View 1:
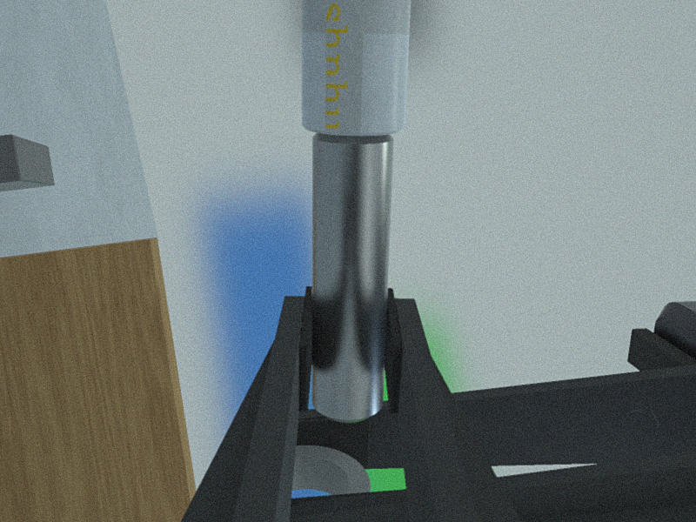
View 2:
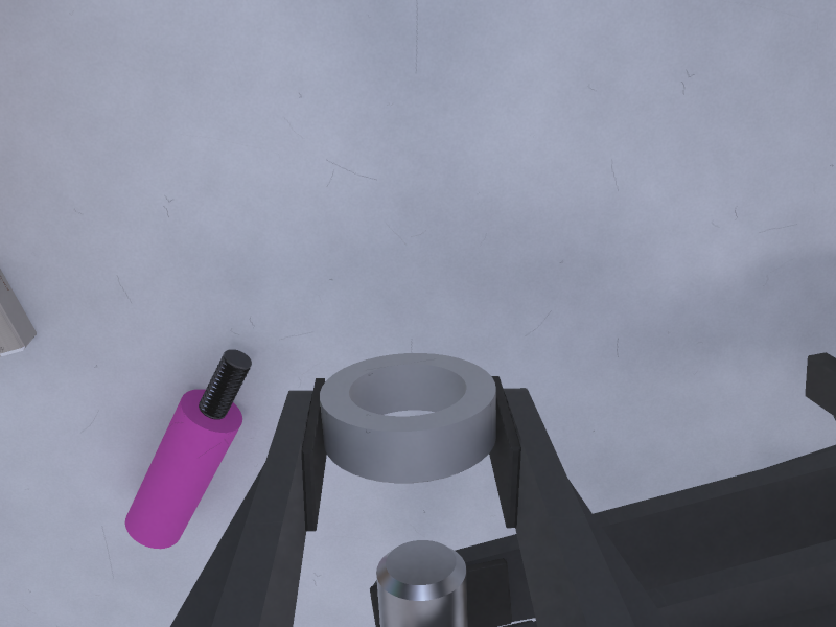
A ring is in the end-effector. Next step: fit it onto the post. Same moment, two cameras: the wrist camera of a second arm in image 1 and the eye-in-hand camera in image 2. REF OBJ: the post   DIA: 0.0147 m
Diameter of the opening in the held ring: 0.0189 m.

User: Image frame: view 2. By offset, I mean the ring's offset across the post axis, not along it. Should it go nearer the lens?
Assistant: Yes
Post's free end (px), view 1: (347, 407)
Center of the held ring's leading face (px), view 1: (304, 482)
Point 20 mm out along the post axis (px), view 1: (345, 488)
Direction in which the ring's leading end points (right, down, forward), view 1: [0.02, -0.95, -0.32]
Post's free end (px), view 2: (420, 561)
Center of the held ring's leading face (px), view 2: (410, 437)
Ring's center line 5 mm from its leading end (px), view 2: (408, 409)
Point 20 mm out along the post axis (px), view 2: (415, 454)
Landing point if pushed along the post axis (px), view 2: (415, 529)
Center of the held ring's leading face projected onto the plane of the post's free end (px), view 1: (304, 408)
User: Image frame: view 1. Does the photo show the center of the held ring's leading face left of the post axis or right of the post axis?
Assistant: Left
